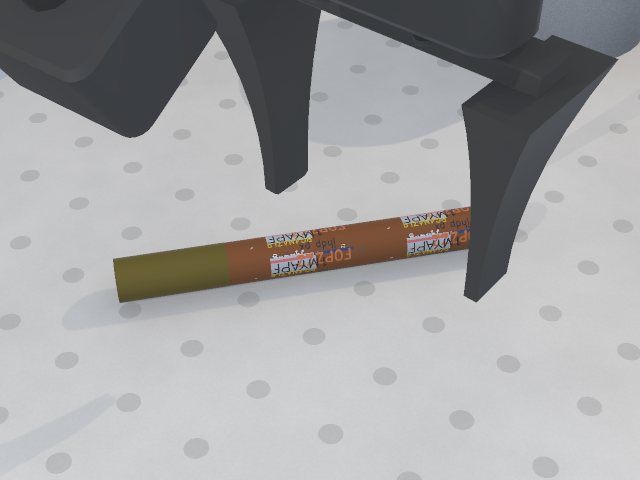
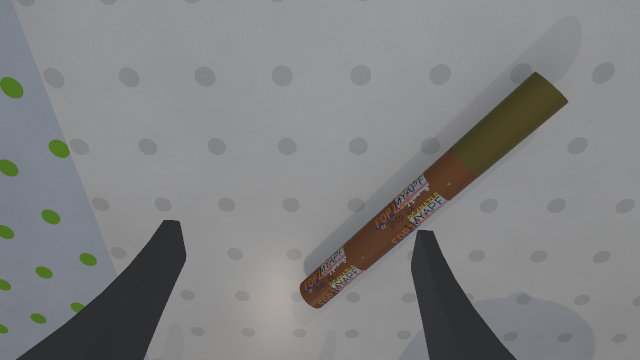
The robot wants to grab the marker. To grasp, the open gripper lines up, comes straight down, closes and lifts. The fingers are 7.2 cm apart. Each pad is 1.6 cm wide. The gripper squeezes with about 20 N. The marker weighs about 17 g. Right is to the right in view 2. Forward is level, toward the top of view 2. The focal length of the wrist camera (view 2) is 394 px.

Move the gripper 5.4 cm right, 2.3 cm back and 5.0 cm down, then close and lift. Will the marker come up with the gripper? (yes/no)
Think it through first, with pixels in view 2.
Open fingertips: (348, 209) and (510, 215)
Their height above the table: 0.6 cm
Way in: clear.
The fingers overlap it by 1.1 cm from their tips.
Width at the pads: 2.7 cm
Once gripped, the pads press on it head-on.
Weight: about 17 g
Center of mass: (411, 207), 0.5 cm horizontally from the middle of where it's gripped
The pads can hold that.
Answer: yes

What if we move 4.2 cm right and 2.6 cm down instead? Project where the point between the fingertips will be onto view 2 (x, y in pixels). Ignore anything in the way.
(417, 198)

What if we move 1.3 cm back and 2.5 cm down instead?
(304, 227)

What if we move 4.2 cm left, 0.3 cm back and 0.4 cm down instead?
(171, 238)
